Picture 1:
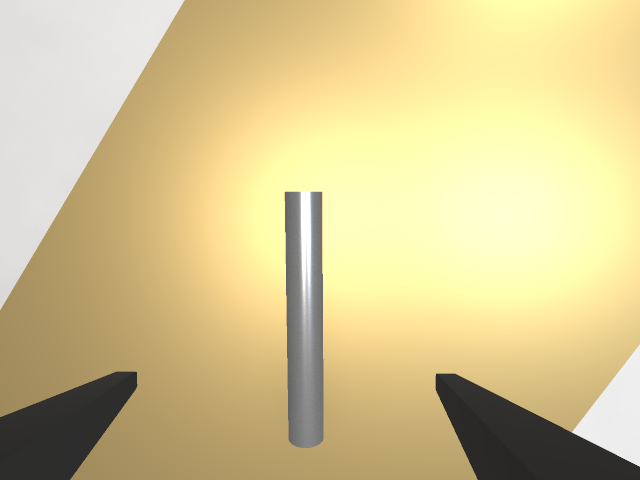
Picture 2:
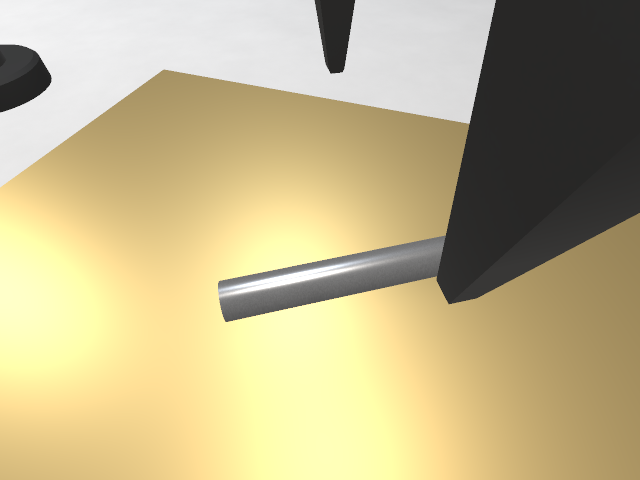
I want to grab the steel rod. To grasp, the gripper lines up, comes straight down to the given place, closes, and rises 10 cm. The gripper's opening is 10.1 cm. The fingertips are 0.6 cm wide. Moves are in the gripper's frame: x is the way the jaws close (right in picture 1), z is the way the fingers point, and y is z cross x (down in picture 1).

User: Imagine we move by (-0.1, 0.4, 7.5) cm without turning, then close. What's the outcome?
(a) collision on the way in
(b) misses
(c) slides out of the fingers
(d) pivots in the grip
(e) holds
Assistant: e

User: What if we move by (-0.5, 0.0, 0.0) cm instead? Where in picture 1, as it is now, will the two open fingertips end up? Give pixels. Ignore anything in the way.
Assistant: (122, 378) and (420, 380)

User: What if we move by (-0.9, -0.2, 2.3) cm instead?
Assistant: (138, 347) and (395, 348)

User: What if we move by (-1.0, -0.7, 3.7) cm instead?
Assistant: (150, 324) and (388, 325)

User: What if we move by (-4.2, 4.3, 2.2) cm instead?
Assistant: (60, 457) and (312, 458)

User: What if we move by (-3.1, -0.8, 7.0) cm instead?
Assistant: (136, 301) and (336, 302)

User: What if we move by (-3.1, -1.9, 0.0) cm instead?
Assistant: (41, 322) and (345, 324)
